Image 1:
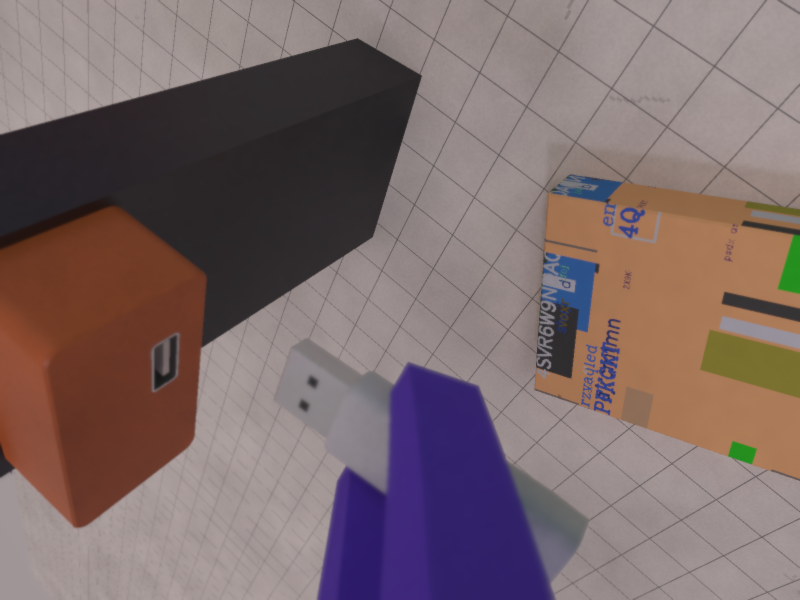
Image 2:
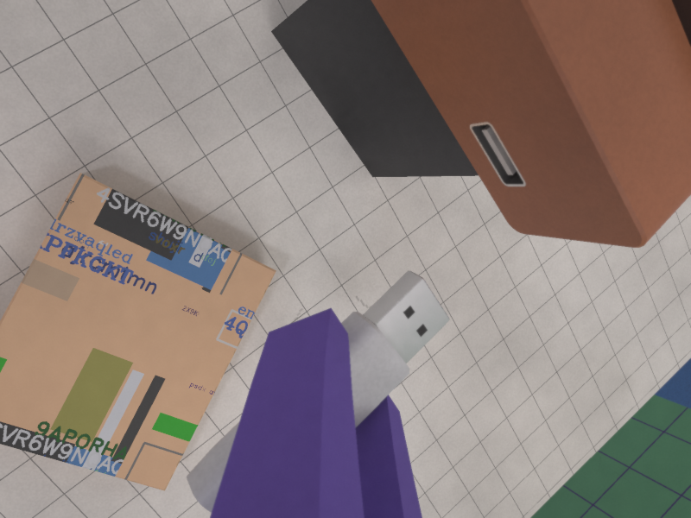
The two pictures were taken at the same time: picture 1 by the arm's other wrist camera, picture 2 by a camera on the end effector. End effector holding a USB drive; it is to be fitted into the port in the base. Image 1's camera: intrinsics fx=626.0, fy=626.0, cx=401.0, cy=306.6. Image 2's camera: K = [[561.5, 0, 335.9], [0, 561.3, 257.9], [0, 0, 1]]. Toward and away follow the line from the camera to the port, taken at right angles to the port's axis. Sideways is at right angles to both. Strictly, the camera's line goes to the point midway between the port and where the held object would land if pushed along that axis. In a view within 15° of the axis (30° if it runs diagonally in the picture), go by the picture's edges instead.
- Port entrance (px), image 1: (165, 362)
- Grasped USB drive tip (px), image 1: (289, 369)
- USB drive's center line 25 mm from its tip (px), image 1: (412, 455)
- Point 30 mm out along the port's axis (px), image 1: (284, 464)
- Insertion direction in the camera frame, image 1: [-0.79, -0.56, 0.27]
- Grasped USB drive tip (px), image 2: (430, 294)
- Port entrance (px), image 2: (497, 155)
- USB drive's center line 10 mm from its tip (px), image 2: (391, 332)
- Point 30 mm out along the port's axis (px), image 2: (375, 270)
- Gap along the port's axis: 22.6 mm
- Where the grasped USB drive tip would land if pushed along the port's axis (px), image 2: (510, 215)
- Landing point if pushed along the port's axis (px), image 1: (195, 294)

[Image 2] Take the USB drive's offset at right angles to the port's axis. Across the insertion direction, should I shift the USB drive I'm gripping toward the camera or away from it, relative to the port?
I should shift it toward the camera.

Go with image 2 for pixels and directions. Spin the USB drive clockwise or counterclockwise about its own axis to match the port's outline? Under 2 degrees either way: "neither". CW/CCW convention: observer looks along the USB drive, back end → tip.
Counterclockwise

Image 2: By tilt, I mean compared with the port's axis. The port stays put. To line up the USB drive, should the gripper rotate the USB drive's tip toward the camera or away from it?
Rotate the tip 3° away from the camera.

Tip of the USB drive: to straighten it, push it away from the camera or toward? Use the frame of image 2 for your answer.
Away

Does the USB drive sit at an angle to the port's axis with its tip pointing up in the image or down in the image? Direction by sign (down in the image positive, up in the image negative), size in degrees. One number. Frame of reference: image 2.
0

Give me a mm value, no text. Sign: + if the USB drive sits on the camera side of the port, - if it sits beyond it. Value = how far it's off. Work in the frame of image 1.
8.7

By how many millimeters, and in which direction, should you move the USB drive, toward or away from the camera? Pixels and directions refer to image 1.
8.7 mm away from the camera

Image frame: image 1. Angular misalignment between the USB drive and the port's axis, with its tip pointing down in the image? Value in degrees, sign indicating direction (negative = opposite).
3

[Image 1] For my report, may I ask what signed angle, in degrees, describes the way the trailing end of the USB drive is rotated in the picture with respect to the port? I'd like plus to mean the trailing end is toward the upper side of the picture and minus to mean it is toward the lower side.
+3°

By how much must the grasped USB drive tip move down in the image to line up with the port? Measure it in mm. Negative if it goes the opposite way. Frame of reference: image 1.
12.6

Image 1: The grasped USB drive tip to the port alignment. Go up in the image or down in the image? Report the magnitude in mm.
12.6 mm down
